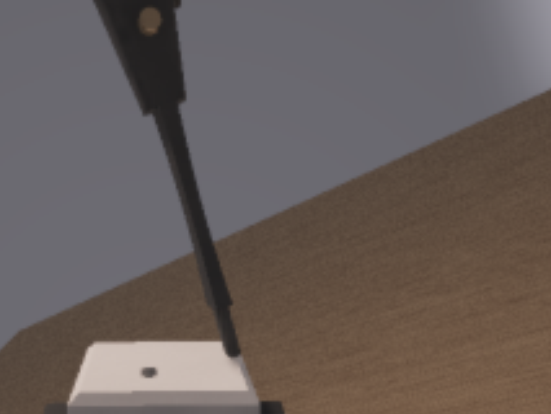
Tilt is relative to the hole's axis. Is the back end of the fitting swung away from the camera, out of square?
Yes
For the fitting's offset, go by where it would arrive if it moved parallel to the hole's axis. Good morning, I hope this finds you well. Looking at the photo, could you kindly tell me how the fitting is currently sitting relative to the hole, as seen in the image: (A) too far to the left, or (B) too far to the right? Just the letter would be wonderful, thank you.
B
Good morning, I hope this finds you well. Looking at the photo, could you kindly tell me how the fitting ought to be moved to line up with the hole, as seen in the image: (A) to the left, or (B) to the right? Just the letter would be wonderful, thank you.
A
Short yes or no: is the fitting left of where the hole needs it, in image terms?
No
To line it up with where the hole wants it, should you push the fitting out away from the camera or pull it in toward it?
Pull in
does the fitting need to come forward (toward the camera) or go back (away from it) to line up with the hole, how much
forward, 7.3 mm
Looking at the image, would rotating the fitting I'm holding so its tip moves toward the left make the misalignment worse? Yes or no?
No
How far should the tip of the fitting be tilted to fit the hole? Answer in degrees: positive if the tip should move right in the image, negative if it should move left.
-16°
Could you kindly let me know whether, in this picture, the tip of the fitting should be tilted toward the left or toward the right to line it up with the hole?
The tip should be tilted toward the left.
